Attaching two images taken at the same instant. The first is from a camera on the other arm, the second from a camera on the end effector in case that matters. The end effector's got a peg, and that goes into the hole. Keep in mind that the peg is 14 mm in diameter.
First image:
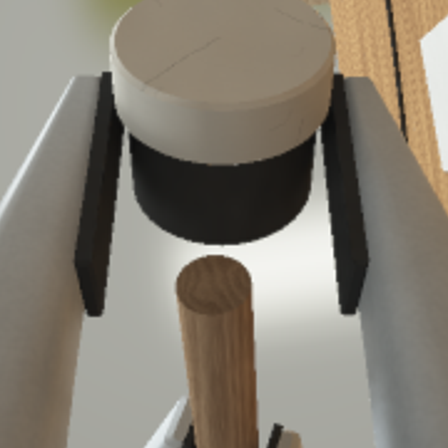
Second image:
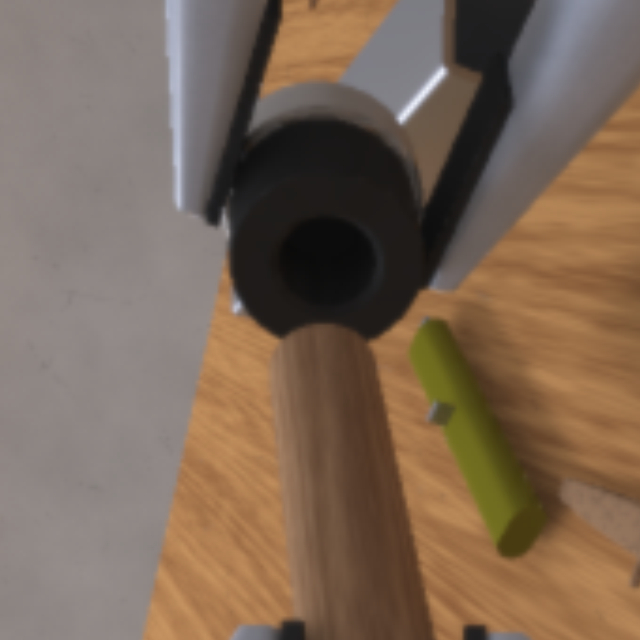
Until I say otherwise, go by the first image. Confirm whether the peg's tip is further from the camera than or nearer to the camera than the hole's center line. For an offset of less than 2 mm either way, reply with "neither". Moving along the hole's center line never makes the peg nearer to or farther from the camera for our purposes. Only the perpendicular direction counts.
neither
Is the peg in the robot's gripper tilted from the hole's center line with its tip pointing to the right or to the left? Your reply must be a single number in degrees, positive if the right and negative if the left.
-3
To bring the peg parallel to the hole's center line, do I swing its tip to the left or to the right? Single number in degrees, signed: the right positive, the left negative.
3
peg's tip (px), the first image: (213, 283)
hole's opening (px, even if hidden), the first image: (222, 179)
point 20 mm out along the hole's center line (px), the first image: (222, 260)
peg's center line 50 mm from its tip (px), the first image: (226, 429)
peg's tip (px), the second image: (322, 371)
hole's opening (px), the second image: (327, 266)
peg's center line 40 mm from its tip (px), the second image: (355, 578)
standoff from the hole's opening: 27.2 mm
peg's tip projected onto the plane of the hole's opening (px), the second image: (316, 266)
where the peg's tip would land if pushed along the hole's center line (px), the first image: (212, 177)
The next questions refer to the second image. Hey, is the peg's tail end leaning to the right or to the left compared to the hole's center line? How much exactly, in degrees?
right, 3°
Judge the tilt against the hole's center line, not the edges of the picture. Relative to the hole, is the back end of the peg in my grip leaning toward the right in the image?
Yes
